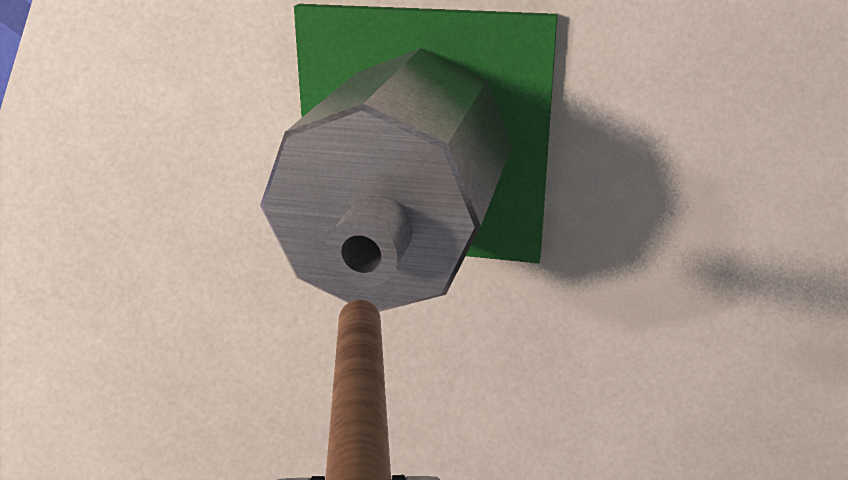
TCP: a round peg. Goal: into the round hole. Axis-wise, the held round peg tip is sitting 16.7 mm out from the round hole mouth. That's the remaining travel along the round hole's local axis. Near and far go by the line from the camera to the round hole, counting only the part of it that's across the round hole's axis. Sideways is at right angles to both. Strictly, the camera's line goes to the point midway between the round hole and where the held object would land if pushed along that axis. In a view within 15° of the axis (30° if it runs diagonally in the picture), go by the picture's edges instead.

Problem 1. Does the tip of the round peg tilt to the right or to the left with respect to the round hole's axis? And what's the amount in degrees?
9° left
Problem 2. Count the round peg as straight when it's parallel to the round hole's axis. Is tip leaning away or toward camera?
away
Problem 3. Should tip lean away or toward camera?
toward
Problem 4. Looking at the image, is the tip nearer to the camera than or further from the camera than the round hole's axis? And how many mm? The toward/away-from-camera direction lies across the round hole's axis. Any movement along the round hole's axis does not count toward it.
2 mm further
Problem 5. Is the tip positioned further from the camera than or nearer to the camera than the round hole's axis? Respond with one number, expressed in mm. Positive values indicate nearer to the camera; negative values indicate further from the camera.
-2
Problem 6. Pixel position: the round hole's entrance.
x=361, y=254
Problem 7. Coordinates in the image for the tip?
x=359, y=318
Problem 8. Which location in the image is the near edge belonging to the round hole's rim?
x=370, y=238
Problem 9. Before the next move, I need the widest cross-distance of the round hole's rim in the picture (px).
42
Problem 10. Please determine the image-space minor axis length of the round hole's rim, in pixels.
35
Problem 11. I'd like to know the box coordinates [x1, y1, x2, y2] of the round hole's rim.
[341, 235, 381, 272]
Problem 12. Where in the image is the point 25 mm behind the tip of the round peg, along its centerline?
x=359, y=368
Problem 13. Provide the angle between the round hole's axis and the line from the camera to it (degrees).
32
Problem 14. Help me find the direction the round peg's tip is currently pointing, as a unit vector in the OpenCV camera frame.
[-0.07, -0.24, 0.97]
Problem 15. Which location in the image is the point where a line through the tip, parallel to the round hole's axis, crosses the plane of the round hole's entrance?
x=382, y=278
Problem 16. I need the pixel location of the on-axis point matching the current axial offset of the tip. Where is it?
x=336, y=292
